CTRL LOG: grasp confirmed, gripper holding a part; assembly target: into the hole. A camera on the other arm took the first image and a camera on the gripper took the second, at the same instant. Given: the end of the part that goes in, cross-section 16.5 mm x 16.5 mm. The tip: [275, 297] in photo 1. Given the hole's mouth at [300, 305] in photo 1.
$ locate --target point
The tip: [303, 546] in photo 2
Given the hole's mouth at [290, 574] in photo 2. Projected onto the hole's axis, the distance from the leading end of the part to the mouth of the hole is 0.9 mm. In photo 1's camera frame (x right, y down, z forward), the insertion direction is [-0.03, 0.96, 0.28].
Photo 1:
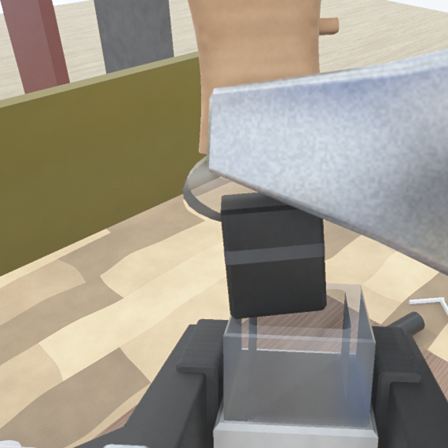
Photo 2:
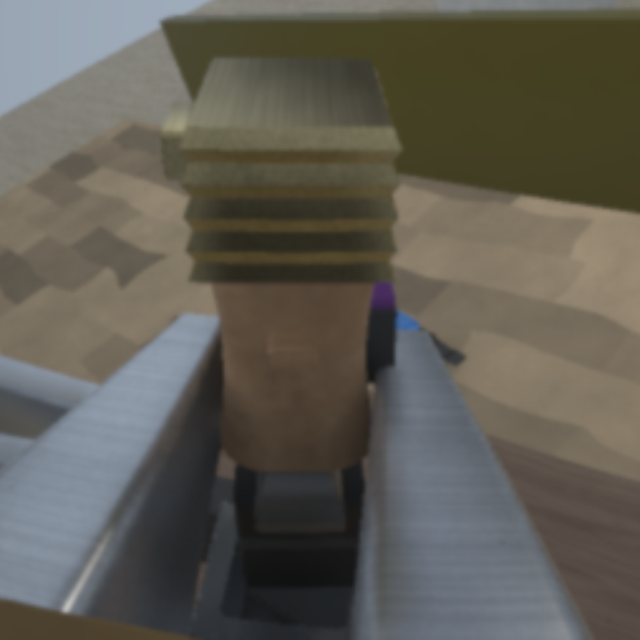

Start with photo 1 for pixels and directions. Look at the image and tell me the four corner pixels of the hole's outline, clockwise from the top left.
[257, 286], [345, 289], [351, 329], [247, 325]

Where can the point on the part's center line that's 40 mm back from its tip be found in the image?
[259, 68]

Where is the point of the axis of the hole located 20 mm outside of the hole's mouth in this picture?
[304, 197]

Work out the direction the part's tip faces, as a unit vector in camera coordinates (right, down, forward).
[0.06, 0.96, 0.28]

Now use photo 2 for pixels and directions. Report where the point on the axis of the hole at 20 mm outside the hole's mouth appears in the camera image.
[280, 493]

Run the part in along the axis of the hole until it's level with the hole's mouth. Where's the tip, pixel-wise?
[303, 549]

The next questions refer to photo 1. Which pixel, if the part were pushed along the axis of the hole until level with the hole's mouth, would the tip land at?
[275, 301]

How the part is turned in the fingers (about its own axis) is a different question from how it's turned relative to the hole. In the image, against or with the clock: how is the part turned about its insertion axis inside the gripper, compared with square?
against the clock

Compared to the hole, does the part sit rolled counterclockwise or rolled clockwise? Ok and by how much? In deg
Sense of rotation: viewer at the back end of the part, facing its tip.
Counterclockwise, 8°

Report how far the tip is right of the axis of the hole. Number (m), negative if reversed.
-0.0046

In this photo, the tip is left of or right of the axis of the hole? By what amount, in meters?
Left, 0.0046 m

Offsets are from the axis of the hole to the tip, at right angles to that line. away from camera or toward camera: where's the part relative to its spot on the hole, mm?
away from camera, 1.5 mm

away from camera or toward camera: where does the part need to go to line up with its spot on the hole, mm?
toward camera, 1.5 mm

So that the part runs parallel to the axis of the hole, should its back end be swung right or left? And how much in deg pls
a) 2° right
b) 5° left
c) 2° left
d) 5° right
d

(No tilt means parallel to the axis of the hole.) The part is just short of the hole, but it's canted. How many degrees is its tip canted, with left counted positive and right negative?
-5°

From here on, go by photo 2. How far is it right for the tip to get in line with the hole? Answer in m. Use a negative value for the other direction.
-0.0022

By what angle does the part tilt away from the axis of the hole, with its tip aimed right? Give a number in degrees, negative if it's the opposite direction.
-1
